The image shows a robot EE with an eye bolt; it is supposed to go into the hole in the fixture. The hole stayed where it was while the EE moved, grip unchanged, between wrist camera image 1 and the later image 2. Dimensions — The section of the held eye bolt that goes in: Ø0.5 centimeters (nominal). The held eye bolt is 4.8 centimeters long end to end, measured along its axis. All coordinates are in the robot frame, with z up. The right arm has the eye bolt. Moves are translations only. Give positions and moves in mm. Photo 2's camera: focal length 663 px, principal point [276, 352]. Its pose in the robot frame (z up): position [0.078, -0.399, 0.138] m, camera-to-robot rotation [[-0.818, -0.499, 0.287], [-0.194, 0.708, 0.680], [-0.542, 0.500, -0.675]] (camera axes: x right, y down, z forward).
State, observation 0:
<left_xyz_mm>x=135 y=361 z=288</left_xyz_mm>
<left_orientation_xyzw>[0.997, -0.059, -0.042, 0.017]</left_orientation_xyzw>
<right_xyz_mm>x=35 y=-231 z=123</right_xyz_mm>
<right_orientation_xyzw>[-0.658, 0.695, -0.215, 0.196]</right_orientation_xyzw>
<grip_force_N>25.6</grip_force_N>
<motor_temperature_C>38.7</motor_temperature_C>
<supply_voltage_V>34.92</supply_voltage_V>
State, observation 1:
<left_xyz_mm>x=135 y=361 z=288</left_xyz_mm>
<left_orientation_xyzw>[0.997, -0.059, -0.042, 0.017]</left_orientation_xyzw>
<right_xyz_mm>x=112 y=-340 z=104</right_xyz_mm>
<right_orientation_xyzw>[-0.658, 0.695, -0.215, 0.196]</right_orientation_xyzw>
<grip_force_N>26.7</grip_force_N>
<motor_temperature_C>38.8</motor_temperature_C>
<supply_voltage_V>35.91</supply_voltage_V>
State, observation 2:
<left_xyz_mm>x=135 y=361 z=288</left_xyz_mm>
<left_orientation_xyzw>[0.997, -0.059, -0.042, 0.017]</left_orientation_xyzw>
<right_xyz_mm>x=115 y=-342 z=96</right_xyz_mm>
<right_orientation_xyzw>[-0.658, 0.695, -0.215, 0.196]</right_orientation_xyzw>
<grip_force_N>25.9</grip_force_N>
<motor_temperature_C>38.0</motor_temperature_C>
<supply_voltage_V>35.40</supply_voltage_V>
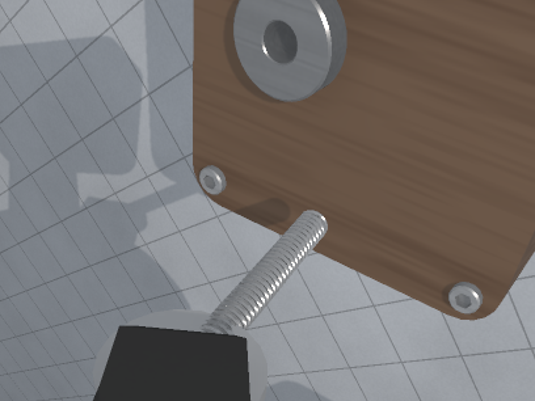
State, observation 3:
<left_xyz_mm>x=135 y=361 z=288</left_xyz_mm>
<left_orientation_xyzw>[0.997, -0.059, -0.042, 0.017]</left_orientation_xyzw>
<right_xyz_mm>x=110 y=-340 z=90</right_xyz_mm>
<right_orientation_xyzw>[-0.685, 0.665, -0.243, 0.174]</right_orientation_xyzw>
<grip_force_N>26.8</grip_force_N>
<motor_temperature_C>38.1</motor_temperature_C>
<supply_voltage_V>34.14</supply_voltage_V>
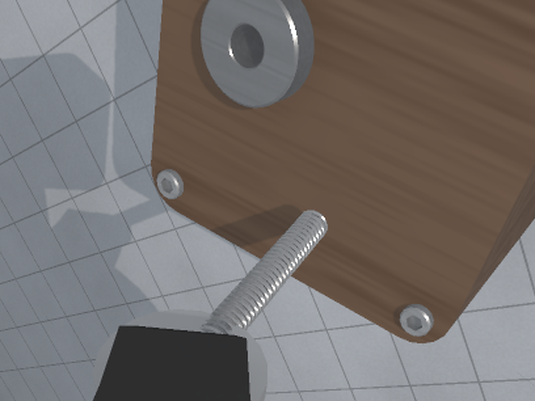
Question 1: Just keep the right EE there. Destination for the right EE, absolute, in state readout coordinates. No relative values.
x=110 y=-340 z=90
